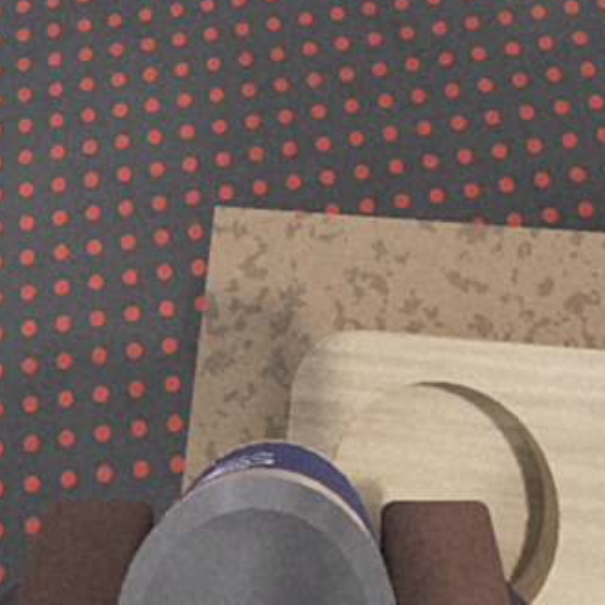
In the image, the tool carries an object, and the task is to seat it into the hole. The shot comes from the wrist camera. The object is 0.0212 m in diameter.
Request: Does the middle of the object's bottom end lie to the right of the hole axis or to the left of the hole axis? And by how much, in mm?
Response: 18.6 mm left
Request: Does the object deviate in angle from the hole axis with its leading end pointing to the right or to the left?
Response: left
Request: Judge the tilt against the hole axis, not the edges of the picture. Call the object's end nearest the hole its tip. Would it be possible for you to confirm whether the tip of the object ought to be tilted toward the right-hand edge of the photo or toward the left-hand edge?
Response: It ought to be tilted toward the right-hand edge.
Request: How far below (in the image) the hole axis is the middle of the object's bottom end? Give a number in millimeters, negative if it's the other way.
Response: 1.0
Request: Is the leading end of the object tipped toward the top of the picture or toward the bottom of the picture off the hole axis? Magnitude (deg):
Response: 1° up
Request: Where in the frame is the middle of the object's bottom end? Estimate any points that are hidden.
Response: (273, 544)
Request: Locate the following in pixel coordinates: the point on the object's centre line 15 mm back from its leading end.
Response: (266, 578)
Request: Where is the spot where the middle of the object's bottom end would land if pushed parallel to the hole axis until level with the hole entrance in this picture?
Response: (296, 512)
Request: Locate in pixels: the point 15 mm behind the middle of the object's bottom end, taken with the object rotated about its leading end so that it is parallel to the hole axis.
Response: (249, 576)
